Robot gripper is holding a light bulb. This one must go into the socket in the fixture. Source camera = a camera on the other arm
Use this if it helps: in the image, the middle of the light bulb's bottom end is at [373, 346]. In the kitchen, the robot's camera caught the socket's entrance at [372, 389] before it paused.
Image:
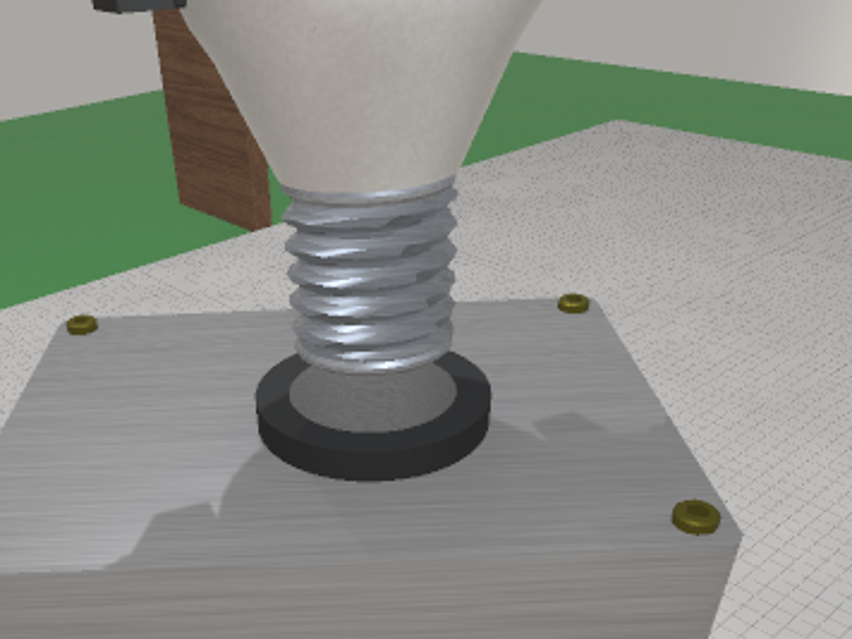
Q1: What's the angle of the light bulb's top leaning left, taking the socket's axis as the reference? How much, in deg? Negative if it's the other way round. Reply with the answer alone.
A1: 1
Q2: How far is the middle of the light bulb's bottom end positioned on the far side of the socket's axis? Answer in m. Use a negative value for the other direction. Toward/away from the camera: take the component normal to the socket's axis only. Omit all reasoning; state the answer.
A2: 0.0015
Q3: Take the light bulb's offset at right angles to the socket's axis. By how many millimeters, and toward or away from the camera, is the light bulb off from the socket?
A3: 1.5 mm away from the camera.
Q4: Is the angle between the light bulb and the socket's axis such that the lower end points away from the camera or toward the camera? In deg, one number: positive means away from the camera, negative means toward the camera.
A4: -4
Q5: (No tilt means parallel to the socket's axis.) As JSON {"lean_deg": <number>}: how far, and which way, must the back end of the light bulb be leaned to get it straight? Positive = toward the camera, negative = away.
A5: {"lean_deg": 4}
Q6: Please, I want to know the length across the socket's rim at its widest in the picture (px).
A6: 167
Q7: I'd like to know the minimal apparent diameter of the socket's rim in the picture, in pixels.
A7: 80
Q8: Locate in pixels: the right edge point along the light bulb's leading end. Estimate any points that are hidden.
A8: [447, 342]
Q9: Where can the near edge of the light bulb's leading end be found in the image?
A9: [373, 376]
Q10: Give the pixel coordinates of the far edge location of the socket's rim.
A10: [372, 352]
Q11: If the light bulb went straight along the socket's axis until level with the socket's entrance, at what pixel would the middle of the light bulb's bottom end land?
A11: [373, 384]
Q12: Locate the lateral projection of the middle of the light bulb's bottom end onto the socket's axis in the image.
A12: [372, 350]
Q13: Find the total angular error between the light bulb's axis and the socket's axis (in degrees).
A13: 4
